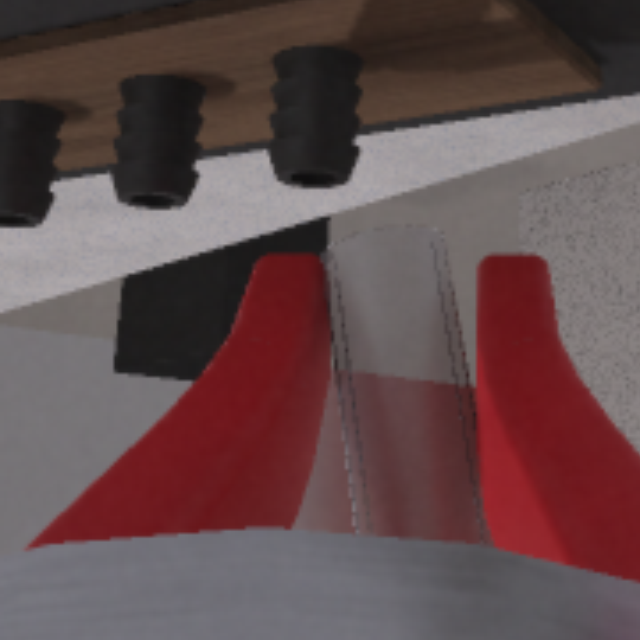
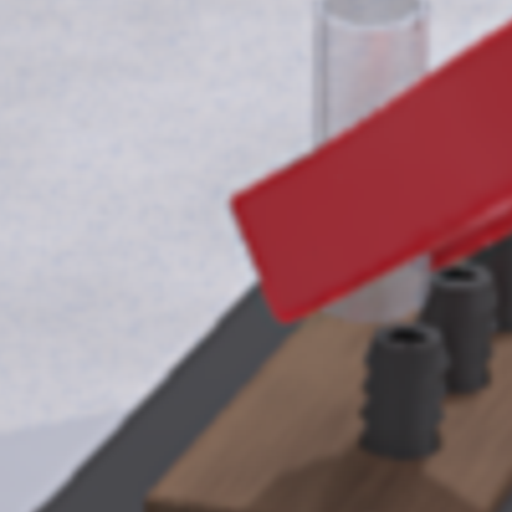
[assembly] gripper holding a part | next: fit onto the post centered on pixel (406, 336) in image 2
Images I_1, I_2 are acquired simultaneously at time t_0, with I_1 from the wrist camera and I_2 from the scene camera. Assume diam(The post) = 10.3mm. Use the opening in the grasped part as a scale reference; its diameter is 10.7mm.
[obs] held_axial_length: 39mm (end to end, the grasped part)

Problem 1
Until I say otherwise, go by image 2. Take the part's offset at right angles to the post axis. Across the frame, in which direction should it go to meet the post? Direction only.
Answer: right
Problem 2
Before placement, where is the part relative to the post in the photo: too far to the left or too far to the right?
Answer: It's too far to the left.
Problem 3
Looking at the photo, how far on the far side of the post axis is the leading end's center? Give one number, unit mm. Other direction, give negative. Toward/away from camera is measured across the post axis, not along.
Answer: -6.4
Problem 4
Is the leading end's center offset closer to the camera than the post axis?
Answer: Yes
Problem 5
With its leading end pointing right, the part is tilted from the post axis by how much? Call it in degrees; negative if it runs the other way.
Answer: 3
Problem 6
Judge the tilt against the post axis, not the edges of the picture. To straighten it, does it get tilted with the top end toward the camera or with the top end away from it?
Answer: Top away
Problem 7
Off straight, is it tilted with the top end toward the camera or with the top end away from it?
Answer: Top toward
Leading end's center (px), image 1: (383, 247)
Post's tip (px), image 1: (312, 178)
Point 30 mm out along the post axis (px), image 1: (298, 471)
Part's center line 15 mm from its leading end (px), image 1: (404, 389)
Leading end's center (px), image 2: (369, 293)
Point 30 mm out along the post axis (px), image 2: (421, 96)
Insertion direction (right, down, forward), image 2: [-0.07, 0.97, 0.22]
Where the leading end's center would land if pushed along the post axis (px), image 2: (366, 354)
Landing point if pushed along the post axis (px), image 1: (384, 176)
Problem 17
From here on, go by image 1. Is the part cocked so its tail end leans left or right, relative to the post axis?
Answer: Right
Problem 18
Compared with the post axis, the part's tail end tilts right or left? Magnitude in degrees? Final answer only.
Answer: 9 degrees right
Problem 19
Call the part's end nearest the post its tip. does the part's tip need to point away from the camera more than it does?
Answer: no
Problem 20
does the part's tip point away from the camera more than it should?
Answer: yes
